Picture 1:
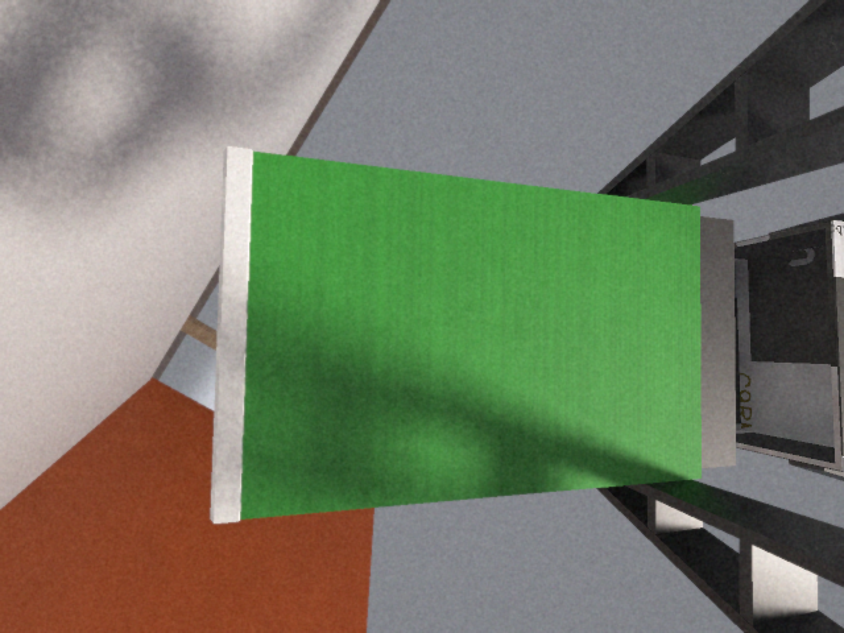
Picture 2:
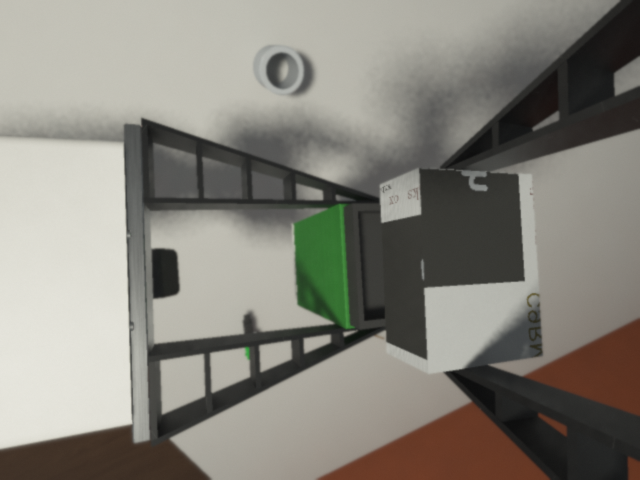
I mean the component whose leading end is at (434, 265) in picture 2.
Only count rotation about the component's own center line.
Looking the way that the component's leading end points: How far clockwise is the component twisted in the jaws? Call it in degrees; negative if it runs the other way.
-3

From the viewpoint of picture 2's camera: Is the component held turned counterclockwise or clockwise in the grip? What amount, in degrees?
counterclockwise, 3 degrees

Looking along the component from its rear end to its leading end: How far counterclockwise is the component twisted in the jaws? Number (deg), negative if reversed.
3
